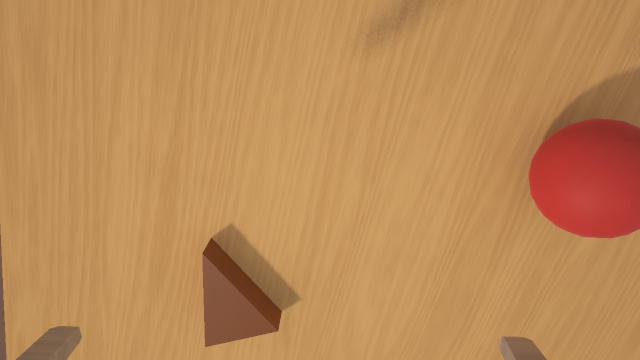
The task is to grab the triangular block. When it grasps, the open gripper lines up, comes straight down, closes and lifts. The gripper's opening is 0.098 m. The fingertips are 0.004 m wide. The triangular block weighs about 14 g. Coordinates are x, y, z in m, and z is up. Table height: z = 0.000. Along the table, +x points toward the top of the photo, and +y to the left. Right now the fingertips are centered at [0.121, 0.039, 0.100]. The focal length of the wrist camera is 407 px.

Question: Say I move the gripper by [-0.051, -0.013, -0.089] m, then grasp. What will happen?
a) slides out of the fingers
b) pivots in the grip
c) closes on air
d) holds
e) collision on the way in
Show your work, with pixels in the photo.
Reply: Open fingertips: [235, 287] and [440, 291]
Their height above the table: 0.011 m
Way in: a finger hits the triangular block at [224, 294].
Answer: e
